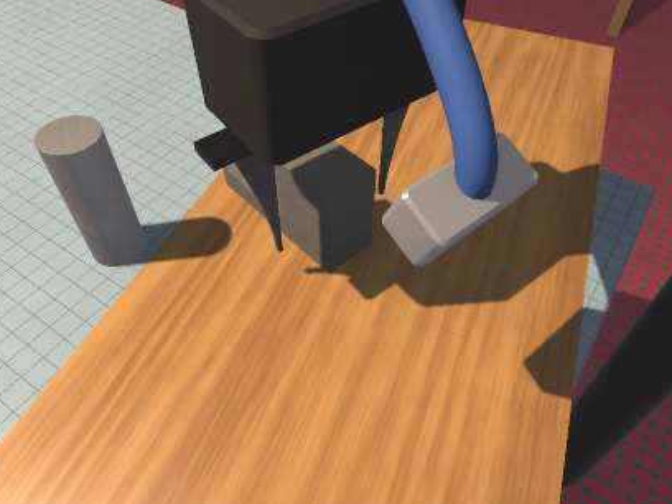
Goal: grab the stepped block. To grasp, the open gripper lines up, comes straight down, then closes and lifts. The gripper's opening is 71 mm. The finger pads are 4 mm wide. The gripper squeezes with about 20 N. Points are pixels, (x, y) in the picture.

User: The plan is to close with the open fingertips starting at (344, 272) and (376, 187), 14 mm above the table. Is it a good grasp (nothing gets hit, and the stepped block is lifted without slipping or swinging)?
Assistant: No.
